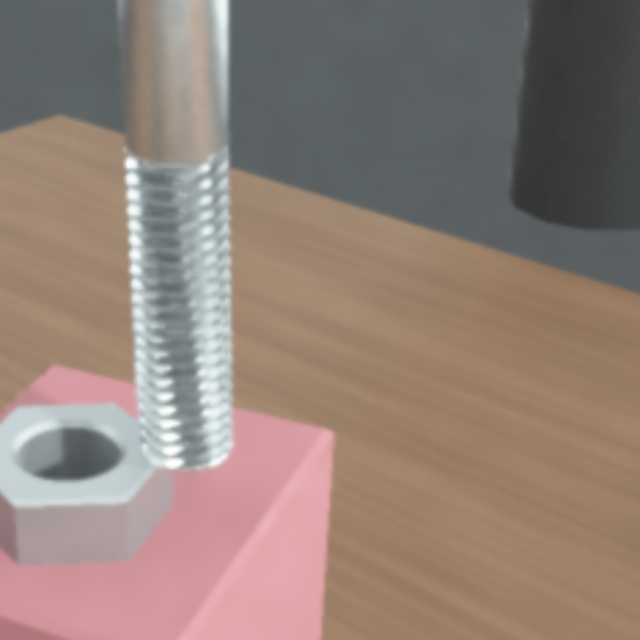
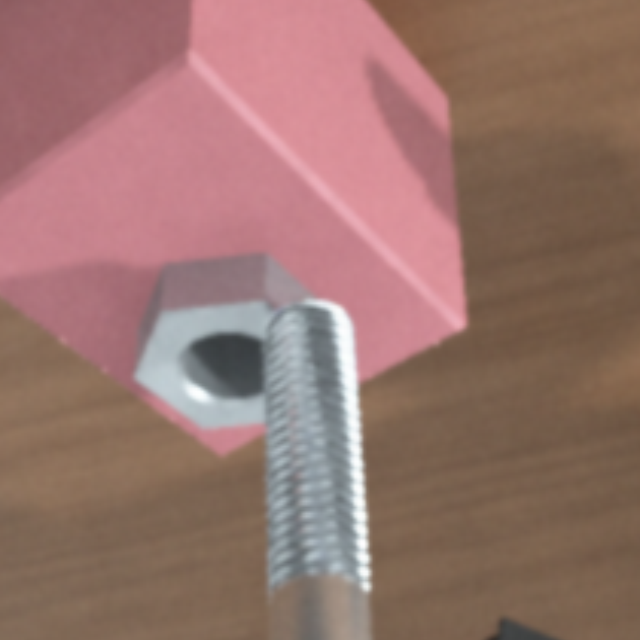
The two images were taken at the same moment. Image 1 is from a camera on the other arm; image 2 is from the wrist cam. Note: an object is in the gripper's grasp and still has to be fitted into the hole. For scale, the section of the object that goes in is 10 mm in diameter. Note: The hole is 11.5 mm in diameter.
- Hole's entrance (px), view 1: (68, 449)
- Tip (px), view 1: (185, 447)
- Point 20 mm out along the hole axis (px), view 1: (62, 283)
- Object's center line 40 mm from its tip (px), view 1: (175, 85)
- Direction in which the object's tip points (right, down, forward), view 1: [0.07, 0.88, 0.47]
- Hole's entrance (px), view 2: (232, 370)
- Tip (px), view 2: (308, 327)
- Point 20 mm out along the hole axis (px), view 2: (227, 510)
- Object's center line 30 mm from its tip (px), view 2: (317, 562)
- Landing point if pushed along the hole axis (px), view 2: (307, 309)
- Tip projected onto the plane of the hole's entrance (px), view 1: (185, 468)

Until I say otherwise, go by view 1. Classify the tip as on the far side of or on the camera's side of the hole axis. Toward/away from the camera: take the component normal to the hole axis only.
Camera's side

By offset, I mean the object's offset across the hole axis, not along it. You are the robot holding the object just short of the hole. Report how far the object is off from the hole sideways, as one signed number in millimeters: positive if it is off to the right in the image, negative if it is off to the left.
+12.7 mm

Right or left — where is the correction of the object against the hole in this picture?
Left

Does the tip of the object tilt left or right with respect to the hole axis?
Right

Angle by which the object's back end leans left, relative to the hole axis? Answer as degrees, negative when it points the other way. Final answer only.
2.0

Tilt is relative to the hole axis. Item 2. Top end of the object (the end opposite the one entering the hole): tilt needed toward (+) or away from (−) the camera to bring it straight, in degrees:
-2.6°

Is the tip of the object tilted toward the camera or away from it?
away

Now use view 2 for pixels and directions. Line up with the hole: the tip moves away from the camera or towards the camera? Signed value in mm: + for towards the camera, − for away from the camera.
-10.3

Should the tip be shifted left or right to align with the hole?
Left

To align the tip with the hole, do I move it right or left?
Left

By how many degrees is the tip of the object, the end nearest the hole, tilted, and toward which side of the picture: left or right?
1.6° to the left

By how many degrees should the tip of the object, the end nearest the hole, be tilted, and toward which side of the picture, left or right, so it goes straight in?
1.6° to the right
